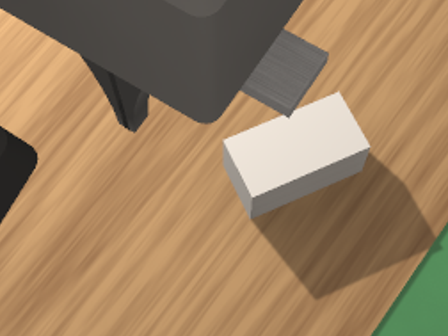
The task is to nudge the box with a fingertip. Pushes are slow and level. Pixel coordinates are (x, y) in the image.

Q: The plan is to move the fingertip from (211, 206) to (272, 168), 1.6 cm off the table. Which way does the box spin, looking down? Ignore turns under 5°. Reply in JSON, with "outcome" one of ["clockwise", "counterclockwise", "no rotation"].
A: {"outcome": "no rotation"}
